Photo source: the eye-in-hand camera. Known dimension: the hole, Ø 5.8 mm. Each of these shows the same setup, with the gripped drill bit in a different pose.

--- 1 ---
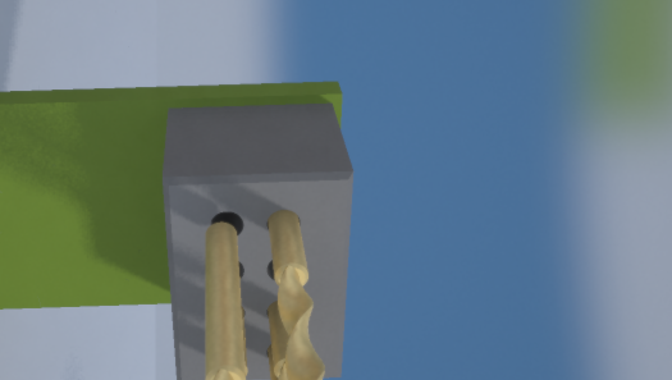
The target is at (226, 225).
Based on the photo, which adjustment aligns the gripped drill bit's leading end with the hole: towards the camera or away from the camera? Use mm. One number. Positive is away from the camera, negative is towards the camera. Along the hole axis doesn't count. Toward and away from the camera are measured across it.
1
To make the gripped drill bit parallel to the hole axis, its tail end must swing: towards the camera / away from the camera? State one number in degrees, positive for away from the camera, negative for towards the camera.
0
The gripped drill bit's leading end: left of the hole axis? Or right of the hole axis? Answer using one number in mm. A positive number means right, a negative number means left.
-1
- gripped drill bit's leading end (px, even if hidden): (221, 233)
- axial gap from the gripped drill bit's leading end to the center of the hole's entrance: 4 mm

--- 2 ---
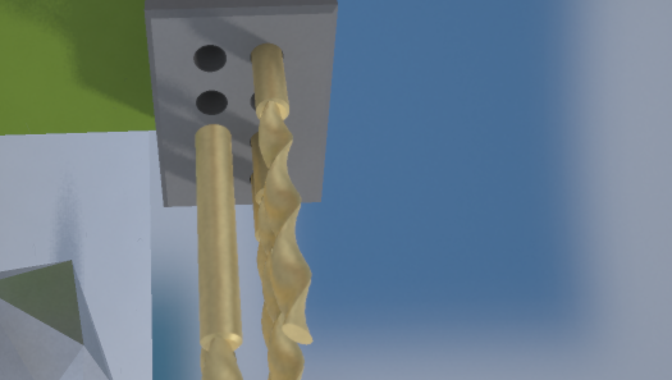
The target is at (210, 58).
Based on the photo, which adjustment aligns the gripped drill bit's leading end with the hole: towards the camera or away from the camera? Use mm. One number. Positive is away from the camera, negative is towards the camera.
2
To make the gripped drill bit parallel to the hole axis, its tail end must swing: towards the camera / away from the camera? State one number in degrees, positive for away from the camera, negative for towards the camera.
-9
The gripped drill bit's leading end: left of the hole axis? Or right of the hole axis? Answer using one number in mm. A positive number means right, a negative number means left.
0
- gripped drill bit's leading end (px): (213, 133)
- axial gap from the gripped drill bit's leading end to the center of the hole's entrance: 23 mm

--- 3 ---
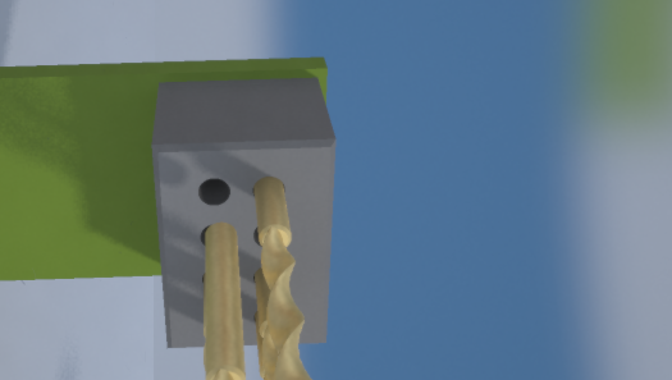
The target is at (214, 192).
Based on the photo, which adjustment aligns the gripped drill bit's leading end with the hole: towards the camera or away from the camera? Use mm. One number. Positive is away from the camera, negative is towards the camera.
-1
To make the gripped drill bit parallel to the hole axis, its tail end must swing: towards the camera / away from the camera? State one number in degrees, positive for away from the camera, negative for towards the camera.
0
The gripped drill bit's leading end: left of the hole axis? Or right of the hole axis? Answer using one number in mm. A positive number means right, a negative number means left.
1
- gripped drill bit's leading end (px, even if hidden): (221, 233)
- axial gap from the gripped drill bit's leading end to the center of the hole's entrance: 11 mm

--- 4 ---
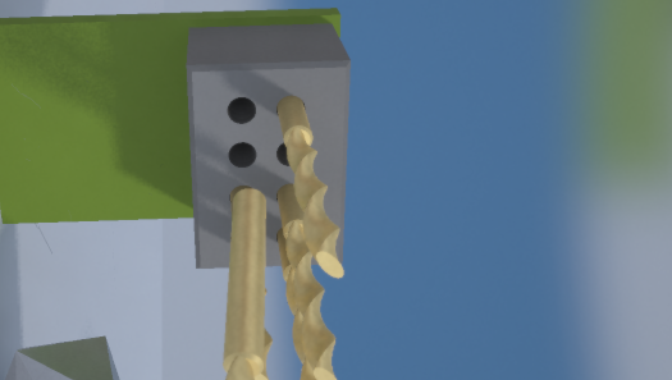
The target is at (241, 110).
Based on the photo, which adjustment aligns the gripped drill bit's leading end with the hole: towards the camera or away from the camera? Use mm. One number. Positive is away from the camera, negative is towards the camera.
-2
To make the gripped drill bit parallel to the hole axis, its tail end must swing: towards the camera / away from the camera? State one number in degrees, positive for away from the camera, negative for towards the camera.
-11
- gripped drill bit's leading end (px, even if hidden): (249, 199)
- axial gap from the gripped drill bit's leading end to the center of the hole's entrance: 34 mm

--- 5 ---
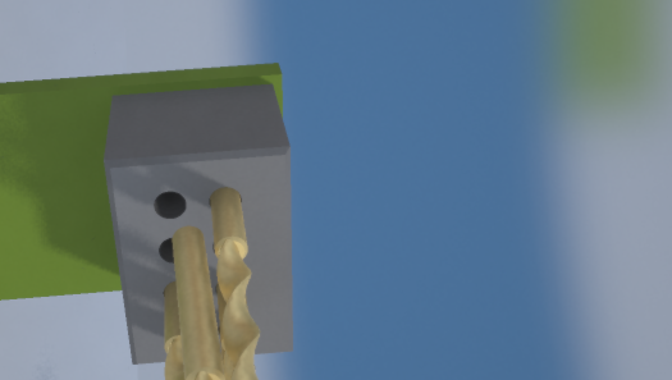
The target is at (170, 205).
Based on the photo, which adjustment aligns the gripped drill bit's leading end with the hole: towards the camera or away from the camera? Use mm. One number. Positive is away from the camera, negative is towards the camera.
-1
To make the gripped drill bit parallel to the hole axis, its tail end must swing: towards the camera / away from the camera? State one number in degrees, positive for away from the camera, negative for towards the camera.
0
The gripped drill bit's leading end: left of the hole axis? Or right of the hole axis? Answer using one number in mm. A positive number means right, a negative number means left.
3
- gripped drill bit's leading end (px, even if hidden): (188, 237)
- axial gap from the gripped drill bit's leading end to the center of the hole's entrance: 9 mm

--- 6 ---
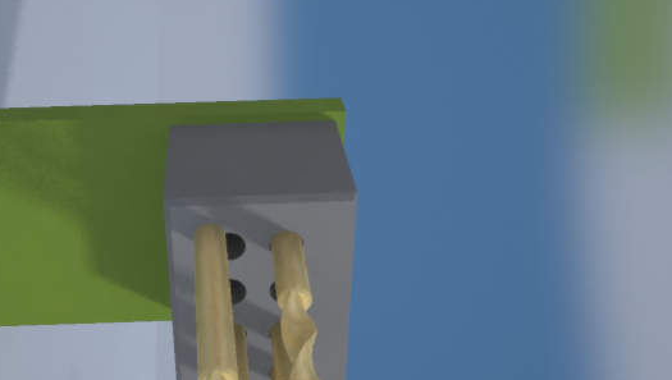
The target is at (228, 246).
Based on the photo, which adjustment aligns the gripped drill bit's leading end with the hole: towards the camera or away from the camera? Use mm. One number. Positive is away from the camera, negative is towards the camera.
3
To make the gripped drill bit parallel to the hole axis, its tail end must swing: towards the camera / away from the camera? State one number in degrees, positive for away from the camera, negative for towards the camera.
0
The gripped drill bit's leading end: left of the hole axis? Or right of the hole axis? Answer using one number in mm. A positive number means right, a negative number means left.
-3
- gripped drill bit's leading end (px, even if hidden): (209, 234)
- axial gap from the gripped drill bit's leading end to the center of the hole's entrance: 0 mm

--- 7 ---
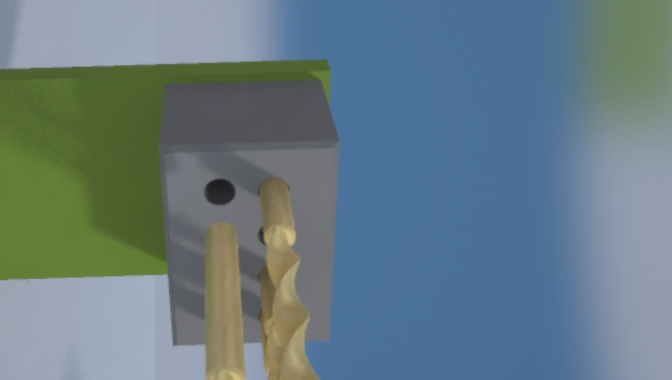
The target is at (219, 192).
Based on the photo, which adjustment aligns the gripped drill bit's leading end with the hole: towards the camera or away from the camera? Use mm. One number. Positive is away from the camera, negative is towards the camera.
0
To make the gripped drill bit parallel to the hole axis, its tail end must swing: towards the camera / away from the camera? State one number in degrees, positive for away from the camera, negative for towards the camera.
0
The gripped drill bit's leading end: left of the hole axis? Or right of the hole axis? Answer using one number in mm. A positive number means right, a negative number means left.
0
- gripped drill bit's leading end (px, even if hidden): (221, 233)
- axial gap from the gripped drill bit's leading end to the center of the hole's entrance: 13 mm

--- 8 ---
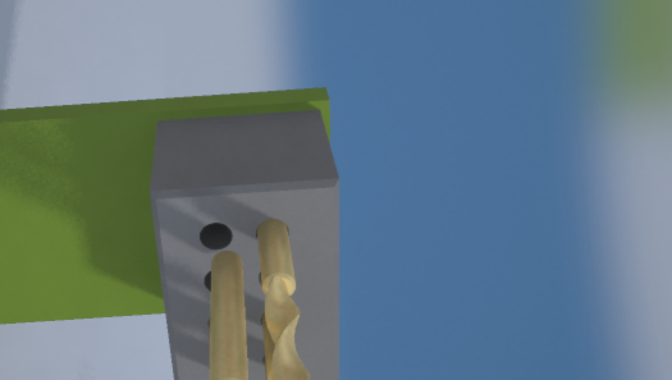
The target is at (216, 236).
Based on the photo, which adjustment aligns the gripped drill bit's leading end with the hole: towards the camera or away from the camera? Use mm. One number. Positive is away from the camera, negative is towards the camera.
-3
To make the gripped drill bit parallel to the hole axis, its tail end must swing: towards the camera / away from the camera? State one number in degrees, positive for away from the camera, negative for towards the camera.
6
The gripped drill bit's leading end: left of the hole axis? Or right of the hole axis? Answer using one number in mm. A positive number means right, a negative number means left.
2
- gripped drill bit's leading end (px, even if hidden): (226, 262)
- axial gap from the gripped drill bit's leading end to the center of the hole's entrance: 4 mm
